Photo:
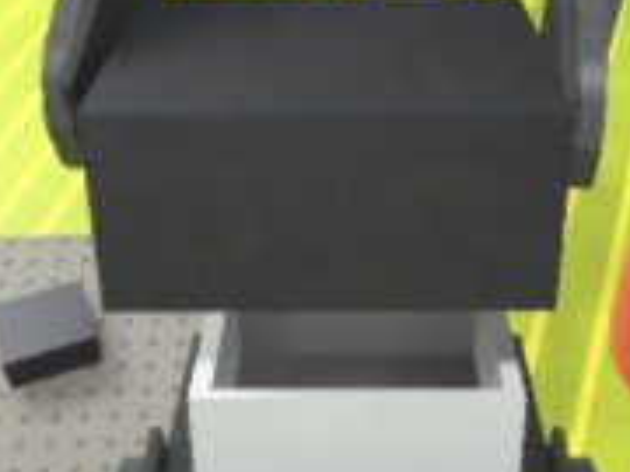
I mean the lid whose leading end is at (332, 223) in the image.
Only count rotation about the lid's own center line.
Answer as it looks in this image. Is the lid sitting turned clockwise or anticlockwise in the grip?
Anticlockwise

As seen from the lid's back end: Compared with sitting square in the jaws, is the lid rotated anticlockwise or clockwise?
Anticlockwise
